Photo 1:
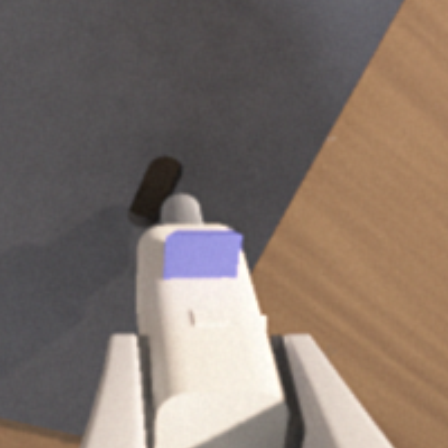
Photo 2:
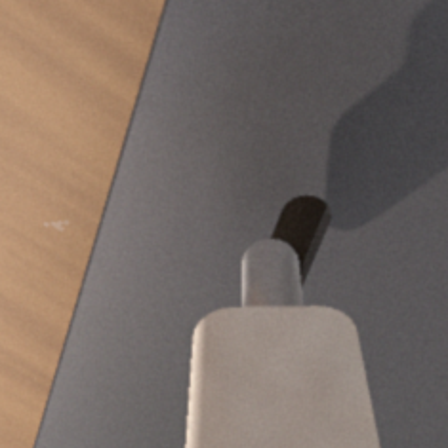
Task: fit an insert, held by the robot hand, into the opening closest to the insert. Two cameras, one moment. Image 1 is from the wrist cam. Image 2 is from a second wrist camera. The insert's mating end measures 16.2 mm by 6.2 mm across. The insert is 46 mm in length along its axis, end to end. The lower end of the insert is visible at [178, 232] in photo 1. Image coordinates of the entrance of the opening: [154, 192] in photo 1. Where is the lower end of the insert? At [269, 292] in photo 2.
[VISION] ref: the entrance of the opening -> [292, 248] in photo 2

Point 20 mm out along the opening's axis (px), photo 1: [163, 266]
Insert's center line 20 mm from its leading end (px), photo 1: [193, 310]
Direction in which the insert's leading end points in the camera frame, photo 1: [-0.02, -0.44, 0.90]
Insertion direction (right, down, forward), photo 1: [-0.01, -0.50, 0.87]
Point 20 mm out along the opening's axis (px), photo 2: [310, 371]
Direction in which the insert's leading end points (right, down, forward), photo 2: [0.01, -0.41, 0.91]
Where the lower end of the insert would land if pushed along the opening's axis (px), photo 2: [265, 240]
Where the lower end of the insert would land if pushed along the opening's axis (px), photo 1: [173, 198]
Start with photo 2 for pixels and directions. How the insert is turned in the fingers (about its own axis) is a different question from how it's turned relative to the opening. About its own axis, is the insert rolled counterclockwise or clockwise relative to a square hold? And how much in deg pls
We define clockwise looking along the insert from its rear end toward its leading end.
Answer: 0 deg
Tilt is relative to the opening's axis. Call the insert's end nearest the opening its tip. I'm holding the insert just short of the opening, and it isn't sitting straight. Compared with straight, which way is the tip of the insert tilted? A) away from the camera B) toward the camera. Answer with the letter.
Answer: B
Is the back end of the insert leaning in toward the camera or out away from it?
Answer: away
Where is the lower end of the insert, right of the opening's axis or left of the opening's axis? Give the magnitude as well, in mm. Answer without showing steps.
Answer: 3.3 mm left
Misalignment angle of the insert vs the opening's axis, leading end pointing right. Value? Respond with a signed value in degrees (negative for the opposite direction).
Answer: 1
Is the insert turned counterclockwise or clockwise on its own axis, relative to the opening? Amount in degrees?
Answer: 19 deg counterclockwise
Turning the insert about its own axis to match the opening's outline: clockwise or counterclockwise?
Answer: Clockwise
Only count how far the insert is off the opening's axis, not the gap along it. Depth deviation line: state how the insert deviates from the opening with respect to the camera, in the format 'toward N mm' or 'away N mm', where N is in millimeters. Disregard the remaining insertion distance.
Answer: toward 1.6 mm
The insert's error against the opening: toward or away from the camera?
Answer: Toward
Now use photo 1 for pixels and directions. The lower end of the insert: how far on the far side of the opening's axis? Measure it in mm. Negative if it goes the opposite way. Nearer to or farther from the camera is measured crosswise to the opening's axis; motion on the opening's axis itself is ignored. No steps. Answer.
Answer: 1.8
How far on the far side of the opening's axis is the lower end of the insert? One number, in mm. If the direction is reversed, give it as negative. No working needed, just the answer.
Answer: 1.8
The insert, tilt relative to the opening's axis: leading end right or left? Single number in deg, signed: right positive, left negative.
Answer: -1
